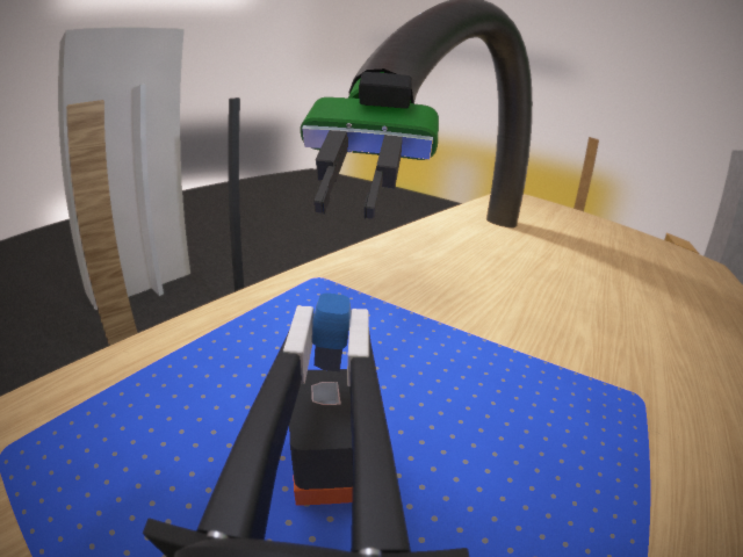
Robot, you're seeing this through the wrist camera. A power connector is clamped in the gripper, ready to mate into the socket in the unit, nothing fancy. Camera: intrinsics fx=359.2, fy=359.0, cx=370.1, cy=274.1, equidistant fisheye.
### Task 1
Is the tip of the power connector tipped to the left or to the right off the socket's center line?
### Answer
left

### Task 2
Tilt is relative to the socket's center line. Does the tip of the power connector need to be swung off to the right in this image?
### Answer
Yes.

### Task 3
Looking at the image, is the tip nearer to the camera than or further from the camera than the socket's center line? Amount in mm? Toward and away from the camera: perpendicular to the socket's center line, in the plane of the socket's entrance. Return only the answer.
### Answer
nearer, 3.9 mm

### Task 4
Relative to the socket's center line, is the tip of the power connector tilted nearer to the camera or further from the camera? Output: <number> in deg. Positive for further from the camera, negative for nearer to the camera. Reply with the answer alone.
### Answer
-0.7

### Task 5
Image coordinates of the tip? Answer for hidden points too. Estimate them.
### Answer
[327, 360]

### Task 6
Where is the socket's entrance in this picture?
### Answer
[325, 393]

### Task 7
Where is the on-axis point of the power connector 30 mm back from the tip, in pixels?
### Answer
[332, 313]

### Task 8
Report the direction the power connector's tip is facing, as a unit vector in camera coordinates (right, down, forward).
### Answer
[-0.14, 0.90, 0.42]

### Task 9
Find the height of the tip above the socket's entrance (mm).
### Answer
28.9 mm

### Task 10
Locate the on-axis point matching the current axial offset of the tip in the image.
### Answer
[326, 355]

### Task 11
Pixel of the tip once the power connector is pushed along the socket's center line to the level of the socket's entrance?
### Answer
[327, 397]
